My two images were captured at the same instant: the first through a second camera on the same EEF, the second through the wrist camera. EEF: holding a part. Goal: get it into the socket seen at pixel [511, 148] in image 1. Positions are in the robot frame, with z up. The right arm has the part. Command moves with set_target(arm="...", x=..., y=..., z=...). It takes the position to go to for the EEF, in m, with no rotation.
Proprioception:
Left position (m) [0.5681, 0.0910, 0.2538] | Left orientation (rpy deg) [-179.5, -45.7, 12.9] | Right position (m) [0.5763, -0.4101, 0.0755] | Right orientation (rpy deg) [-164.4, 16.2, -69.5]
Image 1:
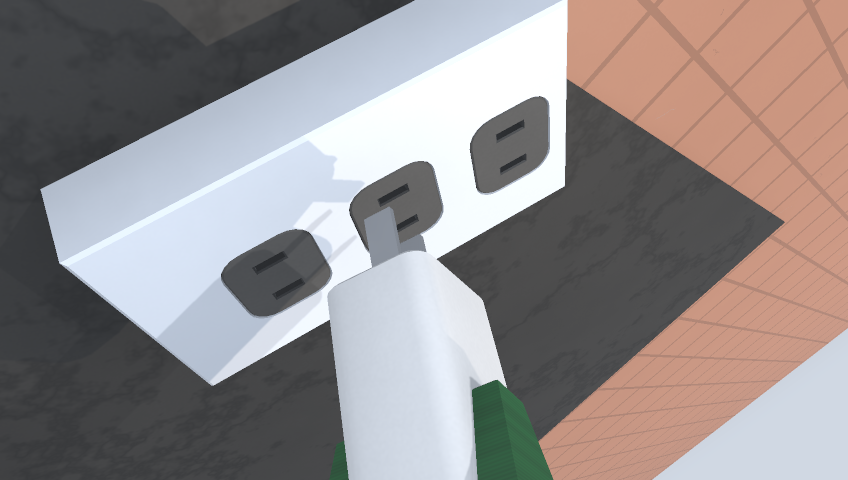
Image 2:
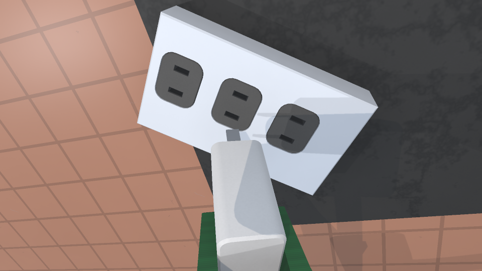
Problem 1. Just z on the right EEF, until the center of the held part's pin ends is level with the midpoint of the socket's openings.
set_target(arm="right", x=0.5763, y=-0.4101, z=0.0633)
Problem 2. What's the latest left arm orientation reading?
[-179.5, -45.7, 12.9]
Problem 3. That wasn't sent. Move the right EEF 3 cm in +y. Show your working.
Now at [0.5763, -0.4101, 0.0755]
Move by [0.0000, 0.0300, 0.0000]
x: 0.5763 + 0.0000 = 0.5763
y: -0.4101 + 0.0300 = -0.3801
z: 0.0755 + 0.0000 = 0.0755
Final answer: set_target(arm="right", x=0.5763, y=-0.3801, z=0.0755)
